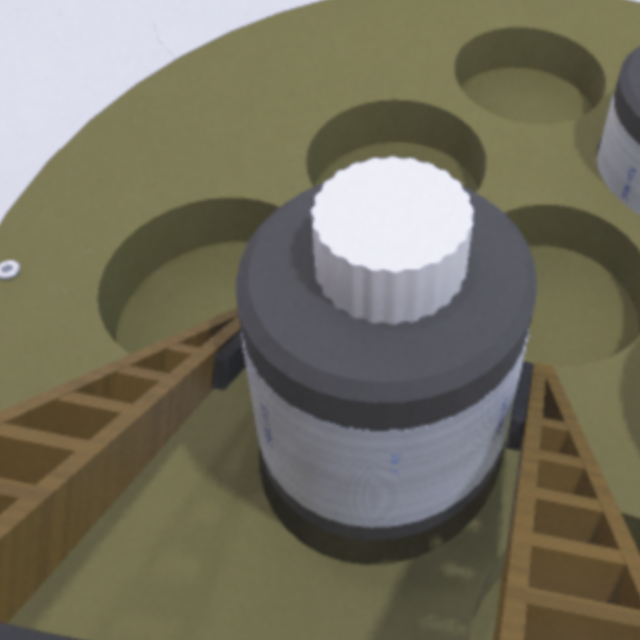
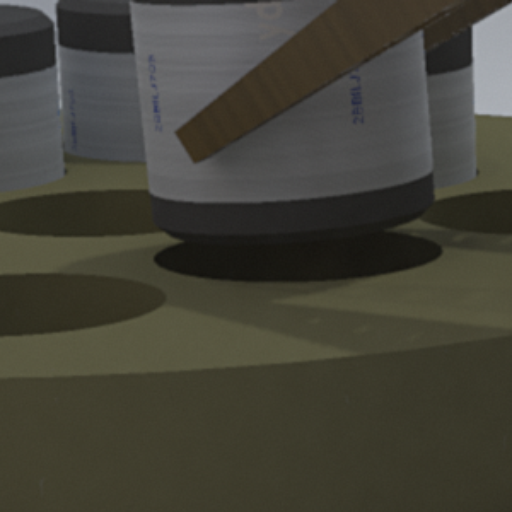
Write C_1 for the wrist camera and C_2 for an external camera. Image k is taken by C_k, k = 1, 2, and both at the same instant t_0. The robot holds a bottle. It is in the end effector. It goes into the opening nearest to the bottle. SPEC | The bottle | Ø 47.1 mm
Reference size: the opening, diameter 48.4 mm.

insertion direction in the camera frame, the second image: [0.01, 0.95, 0.30]
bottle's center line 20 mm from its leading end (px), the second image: [284, 101]
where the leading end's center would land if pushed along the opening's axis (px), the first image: [386, 435]
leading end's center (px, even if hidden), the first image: [386, 422]
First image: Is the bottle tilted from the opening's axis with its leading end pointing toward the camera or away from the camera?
toward
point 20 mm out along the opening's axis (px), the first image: [384, 386]
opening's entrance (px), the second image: [298, 253]
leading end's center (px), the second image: [295, 221]
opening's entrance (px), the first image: [384, 437]
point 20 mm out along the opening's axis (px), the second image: [294, 134]
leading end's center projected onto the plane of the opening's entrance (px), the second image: [296, 253]
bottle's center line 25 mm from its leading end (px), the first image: [389, 348]
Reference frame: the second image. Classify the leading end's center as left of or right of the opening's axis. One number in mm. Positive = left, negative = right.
0.4
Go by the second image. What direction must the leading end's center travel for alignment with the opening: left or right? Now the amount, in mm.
0.4 mm right
